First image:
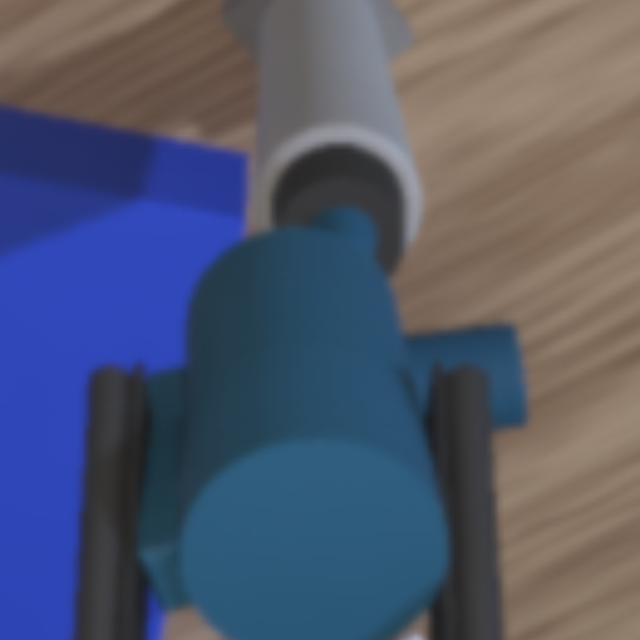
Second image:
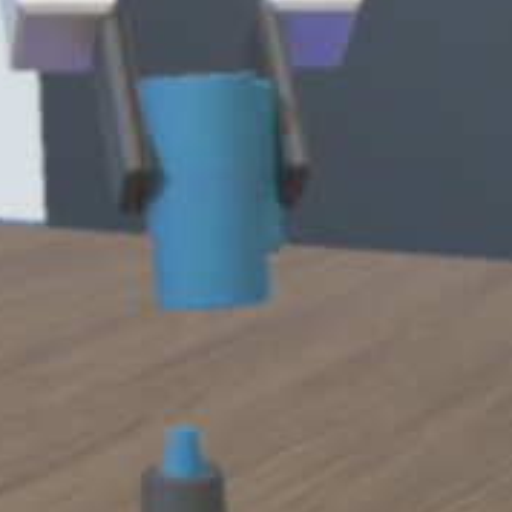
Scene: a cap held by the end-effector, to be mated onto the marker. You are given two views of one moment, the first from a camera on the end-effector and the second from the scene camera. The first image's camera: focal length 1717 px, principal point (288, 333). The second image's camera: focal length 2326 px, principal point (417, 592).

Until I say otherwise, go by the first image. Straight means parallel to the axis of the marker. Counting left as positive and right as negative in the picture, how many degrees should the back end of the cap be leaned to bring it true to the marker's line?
1.6°
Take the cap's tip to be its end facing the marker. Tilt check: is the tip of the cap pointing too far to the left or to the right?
left
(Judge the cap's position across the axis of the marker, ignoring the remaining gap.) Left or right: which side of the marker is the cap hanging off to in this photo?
left
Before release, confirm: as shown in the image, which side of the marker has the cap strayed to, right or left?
Left
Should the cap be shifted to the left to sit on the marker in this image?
No
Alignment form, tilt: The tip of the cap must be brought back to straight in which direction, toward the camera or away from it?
The tip must be brought back 5.0° away from the camera.
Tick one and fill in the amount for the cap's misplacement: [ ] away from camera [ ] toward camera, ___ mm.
Toward camera, 2 mm
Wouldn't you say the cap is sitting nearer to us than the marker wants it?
Yes
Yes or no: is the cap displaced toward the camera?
Yes
